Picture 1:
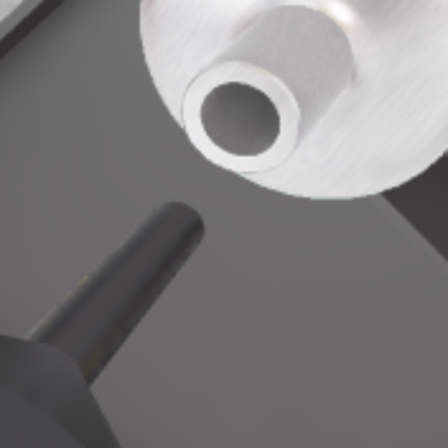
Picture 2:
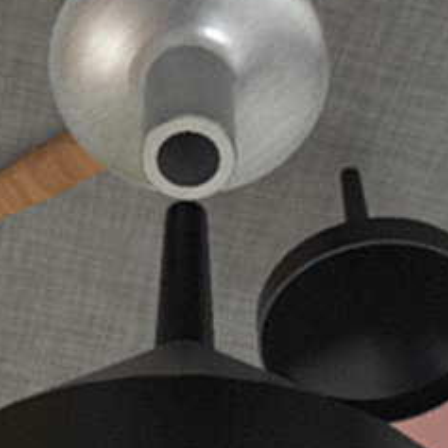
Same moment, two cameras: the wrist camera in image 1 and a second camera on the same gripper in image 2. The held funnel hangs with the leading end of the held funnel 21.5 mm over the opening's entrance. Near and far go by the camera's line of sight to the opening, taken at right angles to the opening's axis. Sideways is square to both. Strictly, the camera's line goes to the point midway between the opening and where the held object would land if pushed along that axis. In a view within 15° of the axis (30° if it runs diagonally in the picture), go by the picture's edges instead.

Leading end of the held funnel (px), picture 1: (177, 226)
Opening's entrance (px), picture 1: (240, 119)
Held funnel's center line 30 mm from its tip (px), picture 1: (46, 373)
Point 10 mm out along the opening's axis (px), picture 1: (209, 152)
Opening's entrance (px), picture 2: (188, 159)
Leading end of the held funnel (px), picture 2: (186, 218)
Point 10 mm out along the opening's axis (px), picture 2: (187, 195)
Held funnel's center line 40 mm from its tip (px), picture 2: (183, 416)
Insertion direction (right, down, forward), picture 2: [0.00, -0.70, 0.72]
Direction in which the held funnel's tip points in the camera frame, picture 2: [0.00, -0.70, 0.72]
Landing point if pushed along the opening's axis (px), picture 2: (187, 137)
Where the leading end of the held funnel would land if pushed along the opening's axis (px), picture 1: (246, 148)
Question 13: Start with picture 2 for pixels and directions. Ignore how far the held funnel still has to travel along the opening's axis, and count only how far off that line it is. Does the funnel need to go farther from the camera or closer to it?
Farther from the camera, by 3.8 mm.
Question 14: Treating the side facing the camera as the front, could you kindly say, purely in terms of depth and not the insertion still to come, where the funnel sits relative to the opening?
In front of it
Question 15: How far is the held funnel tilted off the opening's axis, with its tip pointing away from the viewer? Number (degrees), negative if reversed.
0
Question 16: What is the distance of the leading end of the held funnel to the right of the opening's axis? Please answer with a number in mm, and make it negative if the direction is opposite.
-0.2
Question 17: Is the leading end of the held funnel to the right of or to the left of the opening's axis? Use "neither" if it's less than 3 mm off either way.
neither
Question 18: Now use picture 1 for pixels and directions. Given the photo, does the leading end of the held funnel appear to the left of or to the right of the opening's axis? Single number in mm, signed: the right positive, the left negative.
+2.8
